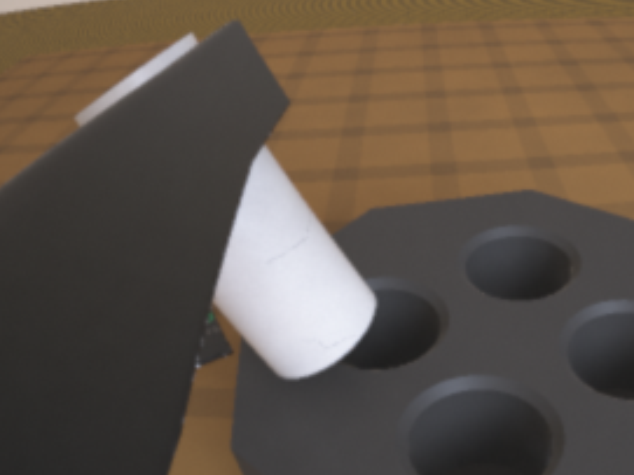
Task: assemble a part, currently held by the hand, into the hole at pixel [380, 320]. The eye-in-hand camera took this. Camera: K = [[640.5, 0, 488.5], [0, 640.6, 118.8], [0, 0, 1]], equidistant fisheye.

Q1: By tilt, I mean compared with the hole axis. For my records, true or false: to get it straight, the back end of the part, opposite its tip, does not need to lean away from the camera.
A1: True
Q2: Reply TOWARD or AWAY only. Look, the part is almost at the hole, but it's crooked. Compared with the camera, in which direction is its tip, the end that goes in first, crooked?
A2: TOWARD
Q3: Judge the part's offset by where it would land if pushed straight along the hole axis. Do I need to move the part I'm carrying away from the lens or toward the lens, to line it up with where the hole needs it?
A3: I need to move it away from the lens.
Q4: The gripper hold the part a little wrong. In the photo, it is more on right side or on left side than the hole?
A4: Left side
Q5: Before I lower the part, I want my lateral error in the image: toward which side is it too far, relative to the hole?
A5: The left.
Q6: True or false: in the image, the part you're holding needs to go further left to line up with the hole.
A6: False
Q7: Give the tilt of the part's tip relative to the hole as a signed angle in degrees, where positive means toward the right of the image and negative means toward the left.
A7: +25.7°
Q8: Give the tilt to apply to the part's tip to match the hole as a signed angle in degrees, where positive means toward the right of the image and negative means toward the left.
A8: -25.7°
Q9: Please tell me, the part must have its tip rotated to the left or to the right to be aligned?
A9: To the left.
